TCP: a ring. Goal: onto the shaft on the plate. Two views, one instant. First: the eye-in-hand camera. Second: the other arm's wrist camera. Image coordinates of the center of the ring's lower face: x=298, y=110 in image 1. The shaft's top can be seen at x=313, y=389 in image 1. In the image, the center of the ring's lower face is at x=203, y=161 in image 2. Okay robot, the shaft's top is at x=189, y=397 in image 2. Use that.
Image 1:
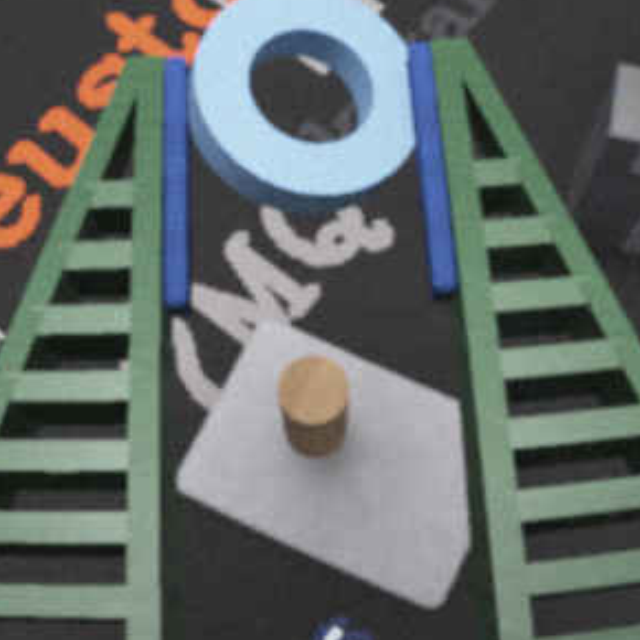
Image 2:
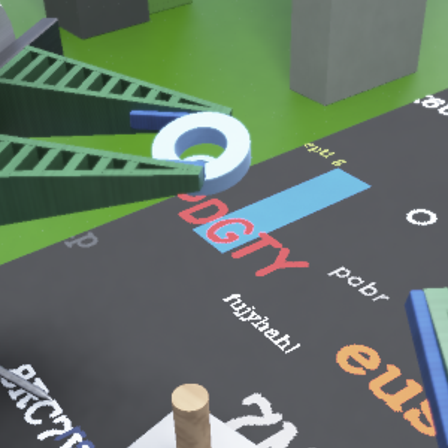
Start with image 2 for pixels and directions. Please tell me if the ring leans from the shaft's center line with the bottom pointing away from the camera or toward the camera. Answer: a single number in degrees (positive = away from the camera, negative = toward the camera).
15
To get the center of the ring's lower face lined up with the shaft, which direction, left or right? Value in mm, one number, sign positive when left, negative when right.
9
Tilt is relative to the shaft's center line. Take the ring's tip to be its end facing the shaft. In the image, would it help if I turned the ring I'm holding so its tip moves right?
No
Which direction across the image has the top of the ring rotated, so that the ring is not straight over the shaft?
Left
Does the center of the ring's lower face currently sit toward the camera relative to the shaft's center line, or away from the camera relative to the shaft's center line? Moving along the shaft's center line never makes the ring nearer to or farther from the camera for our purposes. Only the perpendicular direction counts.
toward
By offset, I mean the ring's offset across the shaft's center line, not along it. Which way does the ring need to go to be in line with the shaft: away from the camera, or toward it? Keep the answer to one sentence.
It needs to go away from the camera.
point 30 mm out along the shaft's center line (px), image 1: x=310, y=342
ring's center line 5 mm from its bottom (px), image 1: x=310, y=88
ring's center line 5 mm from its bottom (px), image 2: x=200, y=147
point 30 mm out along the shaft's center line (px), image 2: x=184, y=329
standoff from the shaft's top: 89 mm
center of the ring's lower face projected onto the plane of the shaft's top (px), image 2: x=215, y=401
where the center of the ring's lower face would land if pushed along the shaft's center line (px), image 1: x=311, y=340
